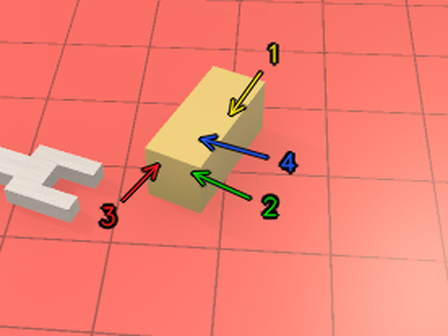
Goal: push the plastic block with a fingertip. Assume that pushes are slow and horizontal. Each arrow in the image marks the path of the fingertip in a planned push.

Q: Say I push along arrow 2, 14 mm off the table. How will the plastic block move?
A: It slides, and turns clockwise by about 20° (seen from above).
